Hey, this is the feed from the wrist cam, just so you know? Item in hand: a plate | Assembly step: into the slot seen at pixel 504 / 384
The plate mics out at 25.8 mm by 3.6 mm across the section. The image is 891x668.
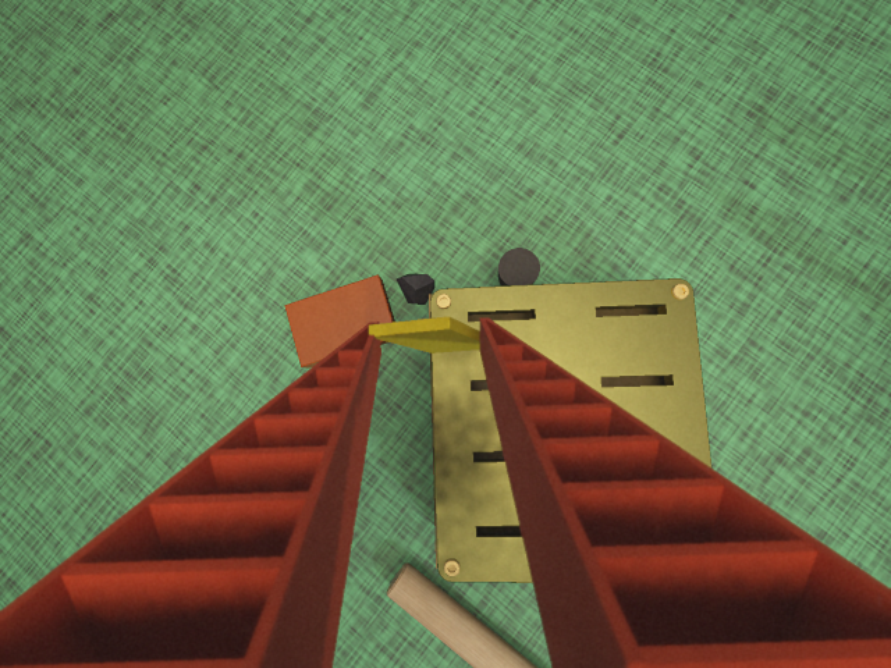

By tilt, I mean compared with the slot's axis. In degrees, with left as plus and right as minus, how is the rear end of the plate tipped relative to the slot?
+18.9°

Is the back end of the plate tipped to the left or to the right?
left

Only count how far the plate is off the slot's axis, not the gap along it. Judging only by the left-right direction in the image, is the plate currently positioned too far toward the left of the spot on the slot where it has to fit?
Yes

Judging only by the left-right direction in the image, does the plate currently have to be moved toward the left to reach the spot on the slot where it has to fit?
No

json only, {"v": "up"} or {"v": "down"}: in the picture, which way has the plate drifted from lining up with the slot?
{"v": "up"}
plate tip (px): [463, 346]
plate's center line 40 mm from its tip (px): [419, 331]
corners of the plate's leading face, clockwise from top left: [432, 344], [495, 338], [496, 348], [432, 353]
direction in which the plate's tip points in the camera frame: [0.40, 0.15, 0.90]
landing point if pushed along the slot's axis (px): [463, 347]
